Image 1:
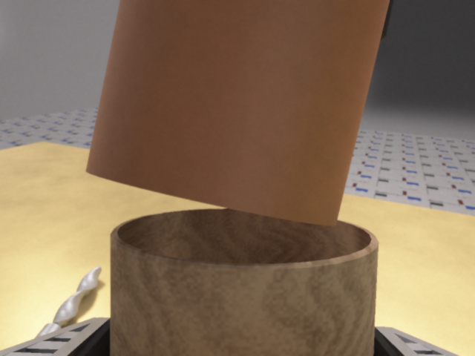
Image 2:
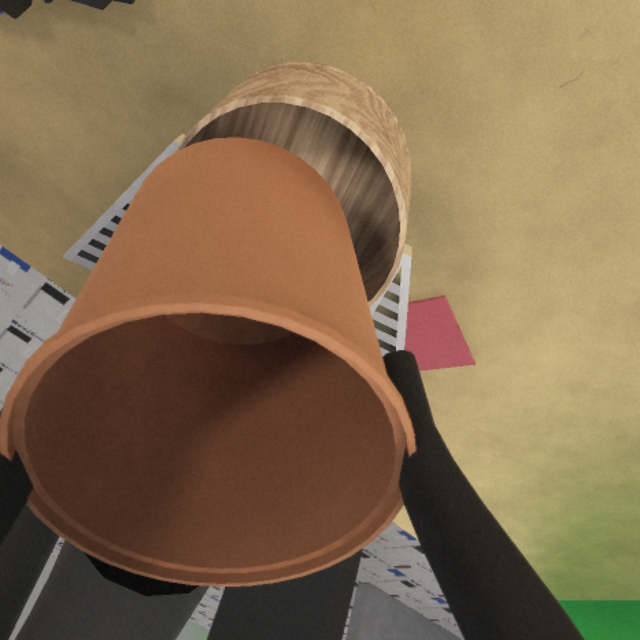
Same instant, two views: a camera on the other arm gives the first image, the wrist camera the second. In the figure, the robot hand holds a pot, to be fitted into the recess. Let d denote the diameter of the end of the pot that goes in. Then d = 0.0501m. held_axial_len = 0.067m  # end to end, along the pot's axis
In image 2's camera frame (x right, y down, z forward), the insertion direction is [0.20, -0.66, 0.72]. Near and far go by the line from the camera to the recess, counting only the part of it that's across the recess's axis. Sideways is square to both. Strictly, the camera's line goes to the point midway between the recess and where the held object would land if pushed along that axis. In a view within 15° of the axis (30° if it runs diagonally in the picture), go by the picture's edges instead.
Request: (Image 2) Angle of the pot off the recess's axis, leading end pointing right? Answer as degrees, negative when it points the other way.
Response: -10
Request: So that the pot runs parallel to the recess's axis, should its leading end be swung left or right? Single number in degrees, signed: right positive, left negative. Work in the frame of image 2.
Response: 10
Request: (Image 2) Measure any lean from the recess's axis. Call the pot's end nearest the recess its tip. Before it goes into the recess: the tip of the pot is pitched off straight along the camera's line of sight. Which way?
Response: Away from the lens
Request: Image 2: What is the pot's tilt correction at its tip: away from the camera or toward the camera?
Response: The tip needs 6° toward the camera.
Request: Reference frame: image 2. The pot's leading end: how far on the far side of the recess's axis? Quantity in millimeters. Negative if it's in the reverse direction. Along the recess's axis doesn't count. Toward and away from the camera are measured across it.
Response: 6.2
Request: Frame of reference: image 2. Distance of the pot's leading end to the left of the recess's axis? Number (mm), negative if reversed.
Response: 5.8
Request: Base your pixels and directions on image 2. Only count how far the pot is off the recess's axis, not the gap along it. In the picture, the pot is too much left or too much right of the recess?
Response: Too much left
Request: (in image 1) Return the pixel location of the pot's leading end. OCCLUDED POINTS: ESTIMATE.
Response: (213, 196)
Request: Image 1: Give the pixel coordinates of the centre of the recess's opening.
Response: (243, 226)
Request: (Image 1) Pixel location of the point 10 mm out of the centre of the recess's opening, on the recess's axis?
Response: (244, 182)
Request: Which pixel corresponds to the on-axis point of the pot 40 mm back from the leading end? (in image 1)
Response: (254, 12)
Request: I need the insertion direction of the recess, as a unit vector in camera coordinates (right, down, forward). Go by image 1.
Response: [-0.02, 1.00, 0.06]
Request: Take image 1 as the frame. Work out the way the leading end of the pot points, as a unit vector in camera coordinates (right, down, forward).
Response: [-0.21, 0.98, -0.02]
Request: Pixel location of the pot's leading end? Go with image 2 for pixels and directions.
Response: (238, 255)
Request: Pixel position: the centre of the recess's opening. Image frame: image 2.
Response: (280, 232)
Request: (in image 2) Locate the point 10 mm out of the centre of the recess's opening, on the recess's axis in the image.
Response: (270, 252)
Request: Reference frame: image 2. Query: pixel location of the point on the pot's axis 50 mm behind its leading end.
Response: (221, 400)
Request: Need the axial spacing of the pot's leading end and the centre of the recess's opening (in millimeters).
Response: 7.3 mm
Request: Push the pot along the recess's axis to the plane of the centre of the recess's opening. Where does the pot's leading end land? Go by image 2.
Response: (246, 240)
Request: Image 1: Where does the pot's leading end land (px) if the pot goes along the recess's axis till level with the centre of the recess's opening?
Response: (213, 231)
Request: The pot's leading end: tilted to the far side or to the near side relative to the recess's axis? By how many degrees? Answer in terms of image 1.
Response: near side, 4°
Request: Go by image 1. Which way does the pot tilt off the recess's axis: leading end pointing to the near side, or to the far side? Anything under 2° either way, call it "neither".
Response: near side
